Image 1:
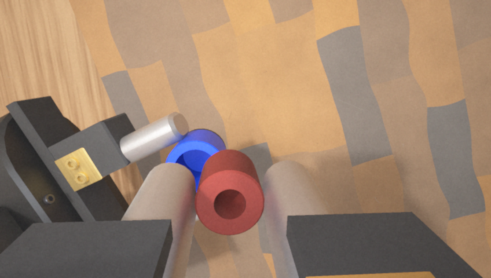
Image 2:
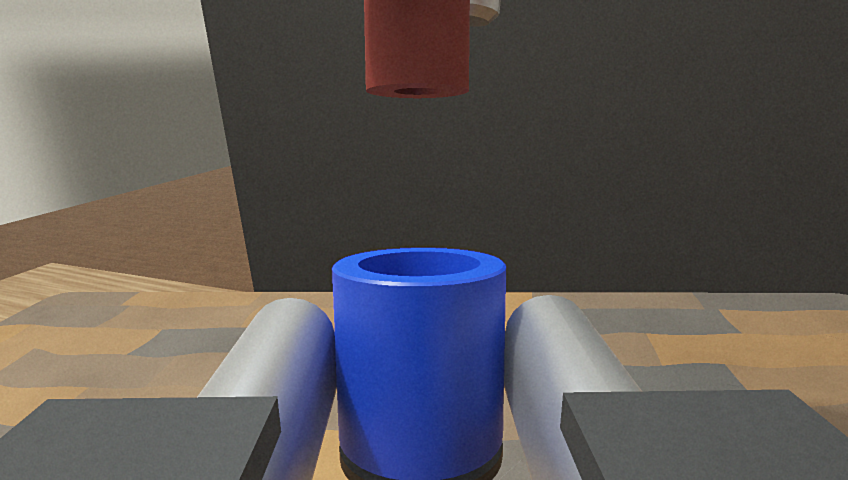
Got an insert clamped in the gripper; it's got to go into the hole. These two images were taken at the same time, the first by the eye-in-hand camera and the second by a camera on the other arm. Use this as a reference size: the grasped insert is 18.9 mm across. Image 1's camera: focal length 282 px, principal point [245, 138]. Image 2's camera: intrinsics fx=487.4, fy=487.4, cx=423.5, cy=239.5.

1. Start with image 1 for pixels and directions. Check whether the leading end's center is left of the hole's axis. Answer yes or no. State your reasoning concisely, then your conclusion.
Leading end at [229, 175], hole at [195, 170]
Gap along the axis ≈ 28.7 mm
Pushed straight in, it lands at [228, 154]
Its miss has a component of 29.6 px right
Scale that way ≈ 2.25 px/mm
Offset = 29.6 / 2.25 = 13.2 mm
Answer: no
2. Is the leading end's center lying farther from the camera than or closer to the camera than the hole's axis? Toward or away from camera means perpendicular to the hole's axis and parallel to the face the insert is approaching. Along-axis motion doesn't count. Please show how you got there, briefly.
Image 1: leading end at [229, 175], hole at [195, 170]
Image 2: leading end at [417, 91], hole at [419, 262]
Let g be the gap along the axis, d the offset away from image 1's camera, and s the offset to the right in image 1
s ≈ 13.2 mm
In image 1 it looks -1.9 mm out along the axis: 0.33 g + 0.93 d - 0.15 s = -1.9
In image 2 it looks 31.4 mm out along the axis: 0.98 g - 0.12 d + 0.16 s = 31.4
Solving: g = 28.7 mm, d = -10.1 mm
Answer: closer
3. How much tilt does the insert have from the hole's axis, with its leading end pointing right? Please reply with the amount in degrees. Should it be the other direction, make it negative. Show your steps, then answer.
Leading end at [229, 175]
20 mm back along its center line: [229, 199]
If it were straight, that would be at [229, 199]
The difference has a component of 0.3 px right
At about 3.59 px/mm, that's 0.3 / 3.59 = 0.1 mm
Its tail end leans asin(0.1 / 20) = 0° that way
Answer: 0
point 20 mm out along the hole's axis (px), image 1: [189, 187]
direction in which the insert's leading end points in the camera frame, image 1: [-0.07, -0.21, 0.98]
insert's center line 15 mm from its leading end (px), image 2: [417, 4]
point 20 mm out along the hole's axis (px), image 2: [418, 134]
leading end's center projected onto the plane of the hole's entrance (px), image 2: [419, 245]
